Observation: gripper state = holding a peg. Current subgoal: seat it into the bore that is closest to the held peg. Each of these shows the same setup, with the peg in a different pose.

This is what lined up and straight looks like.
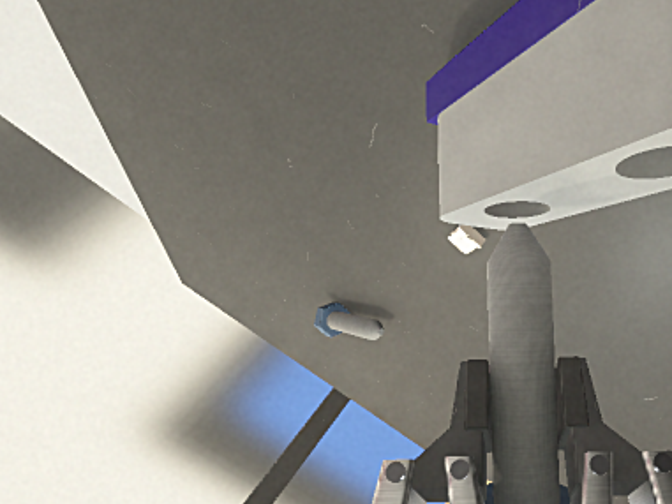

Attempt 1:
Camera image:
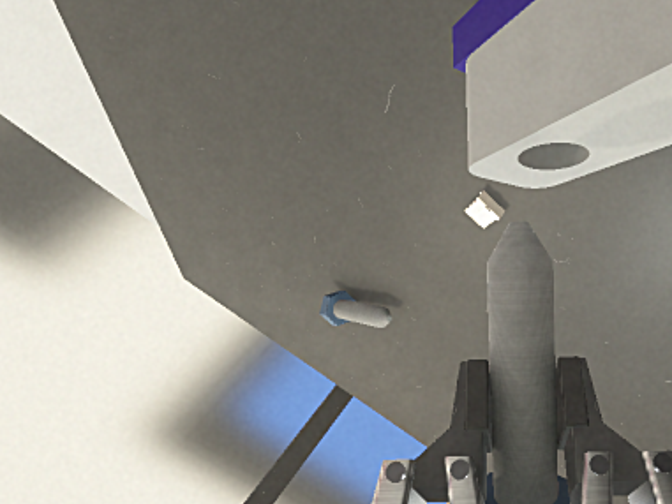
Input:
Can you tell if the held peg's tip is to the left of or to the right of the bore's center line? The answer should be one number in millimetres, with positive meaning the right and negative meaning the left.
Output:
-10.4

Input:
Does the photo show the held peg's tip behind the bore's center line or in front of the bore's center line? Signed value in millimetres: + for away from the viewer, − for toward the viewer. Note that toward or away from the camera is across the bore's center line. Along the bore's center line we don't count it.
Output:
3.3
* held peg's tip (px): (518, 222)
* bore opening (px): (553, 157)
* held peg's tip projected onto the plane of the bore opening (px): (516, 163)

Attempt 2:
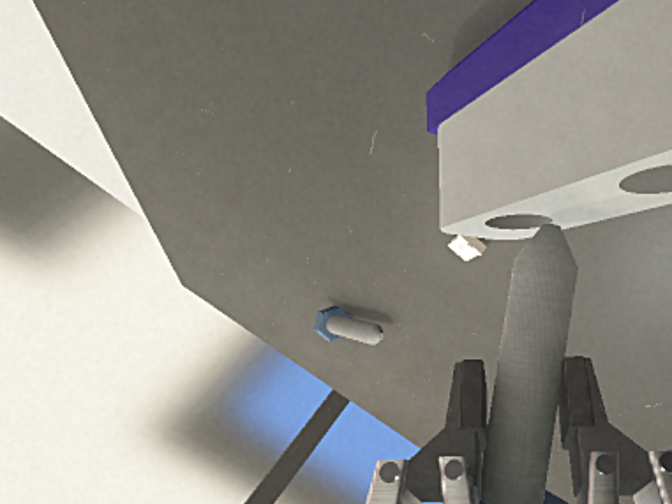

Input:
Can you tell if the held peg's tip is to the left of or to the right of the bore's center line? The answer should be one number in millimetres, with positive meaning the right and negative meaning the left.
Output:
9.8
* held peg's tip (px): (551, 226)
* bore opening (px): (518, 222)
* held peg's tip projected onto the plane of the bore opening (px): (551, 222)

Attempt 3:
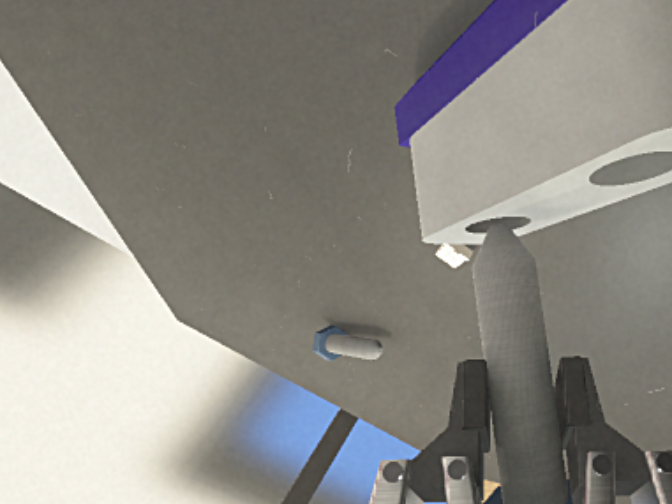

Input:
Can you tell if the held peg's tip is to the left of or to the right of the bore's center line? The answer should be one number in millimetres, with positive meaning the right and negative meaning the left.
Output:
0.0
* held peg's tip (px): (498, 226)
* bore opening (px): (498, 225)
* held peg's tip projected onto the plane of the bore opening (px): (498, 225)

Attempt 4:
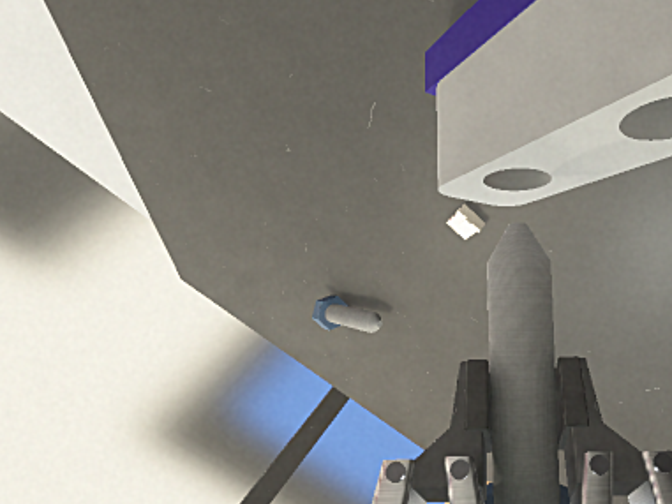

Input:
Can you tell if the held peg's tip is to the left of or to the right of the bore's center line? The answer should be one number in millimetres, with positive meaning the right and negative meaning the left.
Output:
-0.2

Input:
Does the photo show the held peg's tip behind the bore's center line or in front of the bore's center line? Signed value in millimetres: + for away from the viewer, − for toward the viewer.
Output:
4.1
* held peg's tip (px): (517, 224)
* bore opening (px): (517, 180)
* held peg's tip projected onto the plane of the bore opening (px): (516, 184)

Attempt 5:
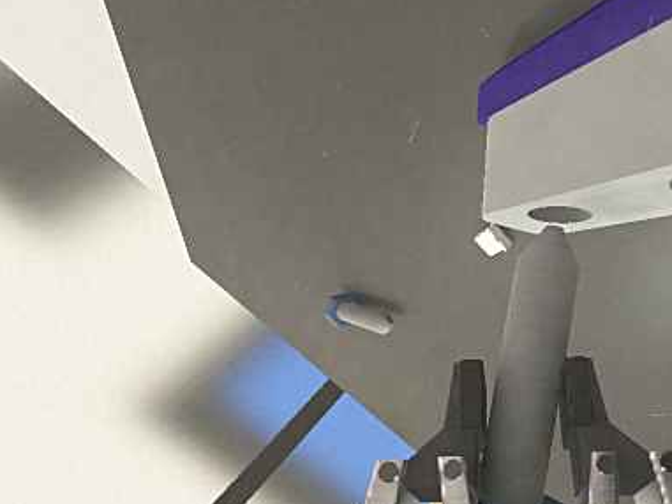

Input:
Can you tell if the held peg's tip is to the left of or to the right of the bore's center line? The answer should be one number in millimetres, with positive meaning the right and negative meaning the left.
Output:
-1.4

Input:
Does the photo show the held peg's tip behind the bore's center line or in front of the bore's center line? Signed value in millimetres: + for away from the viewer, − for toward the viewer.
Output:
-1.6
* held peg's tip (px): (554, 227)
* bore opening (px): (559, 215)
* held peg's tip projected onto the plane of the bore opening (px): (555, 213)
